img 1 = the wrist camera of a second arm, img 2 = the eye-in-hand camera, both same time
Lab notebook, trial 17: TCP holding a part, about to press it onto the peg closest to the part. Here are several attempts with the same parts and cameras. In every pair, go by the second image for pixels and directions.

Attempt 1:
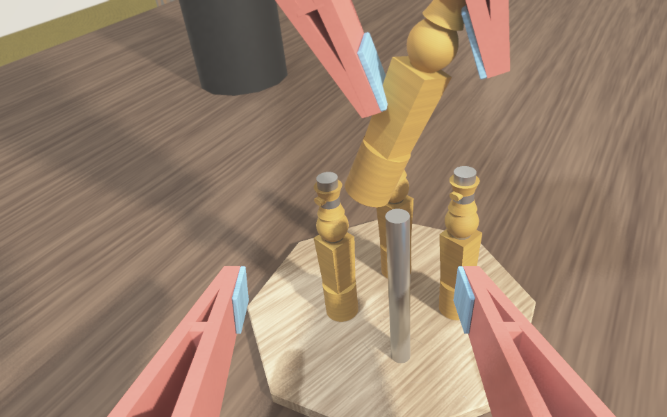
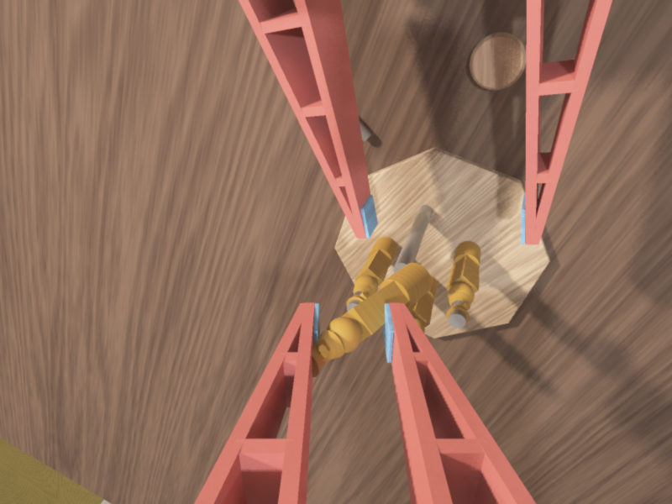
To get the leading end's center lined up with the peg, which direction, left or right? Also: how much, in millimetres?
Left, 7 mm
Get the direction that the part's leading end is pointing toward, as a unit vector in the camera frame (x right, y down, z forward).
[0.66, -0.38, 0.65]
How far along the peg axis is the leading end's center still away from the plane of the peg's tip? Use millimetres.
11 mm

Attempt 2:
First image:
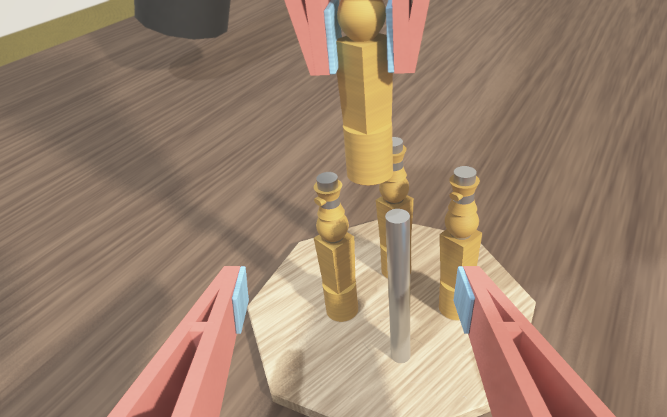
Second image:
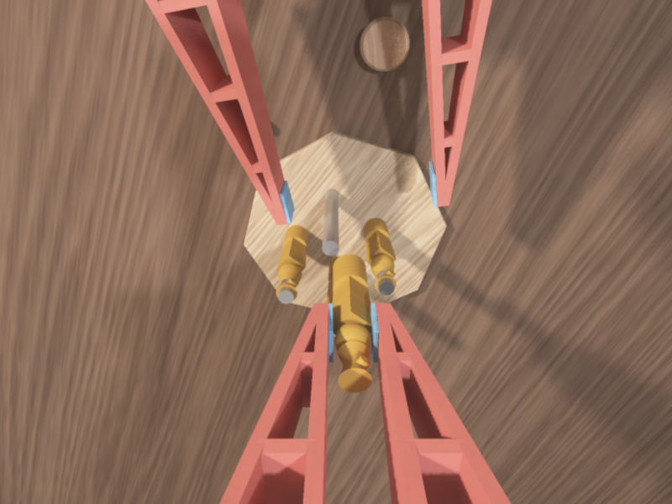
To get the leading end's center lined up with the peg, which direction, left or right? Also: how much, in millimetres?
Left, 7 mm
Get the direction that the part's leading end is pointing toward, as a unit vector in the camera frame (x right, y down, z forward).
[0.00, -0.50, 0.86]
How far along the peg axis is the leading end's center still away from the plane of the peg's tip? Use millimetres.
13 mm

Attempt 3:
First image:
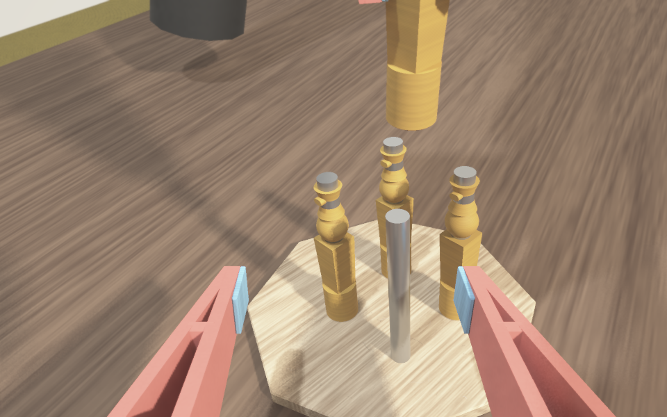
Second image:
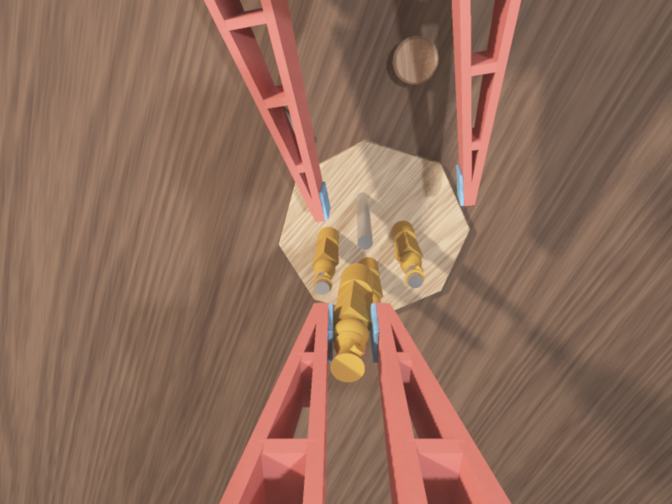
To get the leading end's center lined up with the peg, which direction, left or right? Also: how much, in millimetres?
Right, 4 mm
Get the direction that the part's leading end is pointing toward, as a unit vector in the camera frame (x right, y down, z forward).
[0.09, -0.37, 0.93]
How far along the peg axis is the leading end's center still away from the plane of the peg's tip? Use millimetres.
30 mm
